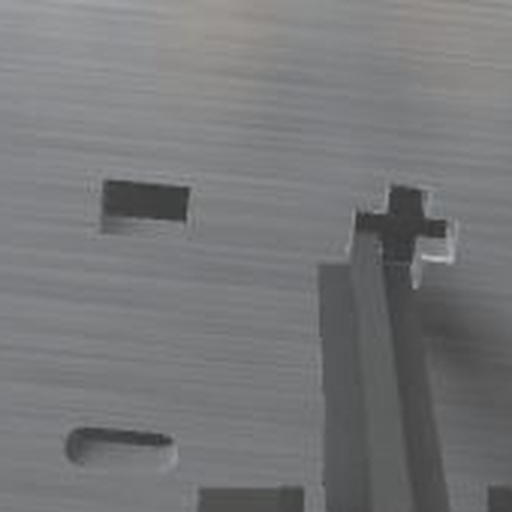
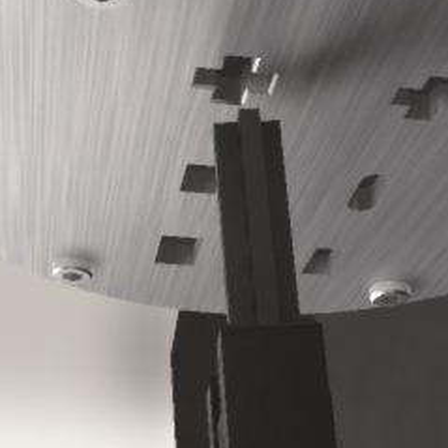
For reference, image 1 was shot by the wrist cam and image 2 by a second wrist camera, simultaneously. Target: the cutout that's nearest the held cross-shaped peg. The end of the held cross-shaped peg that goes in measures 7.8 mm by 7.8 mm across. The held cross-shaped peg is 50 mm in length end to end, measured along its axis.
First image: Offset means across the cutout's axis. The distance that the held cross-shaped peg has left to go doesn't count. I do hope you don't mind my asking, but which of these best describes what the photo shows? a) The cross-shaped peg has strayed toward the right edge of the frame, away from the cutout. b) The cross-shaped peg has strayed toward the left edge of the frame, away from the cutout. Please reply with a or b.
b

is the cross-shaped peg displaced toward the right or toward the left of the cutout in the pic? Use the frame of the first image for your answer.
toward the left

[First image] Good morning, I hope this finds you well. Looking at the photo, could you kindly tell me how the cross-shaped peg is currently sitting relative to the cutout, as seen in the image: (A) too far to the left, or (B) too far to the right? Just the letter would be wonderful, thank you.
A

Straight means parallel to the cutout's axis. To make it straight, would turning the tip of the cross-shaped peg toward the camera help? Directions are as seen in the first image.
No

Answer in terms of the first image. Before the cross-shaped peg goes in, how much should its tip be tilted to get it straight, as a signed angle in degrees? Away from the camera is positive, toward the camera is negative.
+4°

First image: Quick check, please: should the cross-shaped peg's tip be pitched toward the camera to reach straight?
No

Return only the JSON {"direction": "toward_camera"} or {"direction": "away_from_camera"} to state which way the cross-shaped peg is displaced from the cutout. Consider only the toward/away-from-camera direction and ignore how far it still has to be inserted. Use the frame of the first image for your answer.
{"direction": "away_from_camera"}

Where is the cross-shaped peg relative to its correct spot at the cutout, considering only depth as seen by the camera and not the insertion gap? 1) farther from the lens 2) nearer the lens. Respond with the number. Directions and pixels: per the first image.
1

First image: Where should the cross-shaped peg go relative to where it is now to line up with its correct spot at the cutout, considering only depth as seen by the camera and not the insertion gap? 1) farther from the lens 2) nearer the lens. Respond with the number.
2

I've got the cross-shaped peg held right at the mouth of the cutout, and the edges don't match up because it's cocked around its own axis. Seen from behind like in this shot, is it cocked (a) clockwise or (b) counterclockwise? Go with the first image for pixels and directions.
b

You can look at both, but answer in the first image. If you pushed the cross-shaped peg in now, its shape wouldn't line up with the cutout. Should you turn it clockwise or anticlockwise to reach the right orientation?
Turn it clockwise.

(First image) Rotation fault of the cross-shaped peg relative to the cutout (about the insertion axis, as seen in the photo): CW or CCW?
CCW
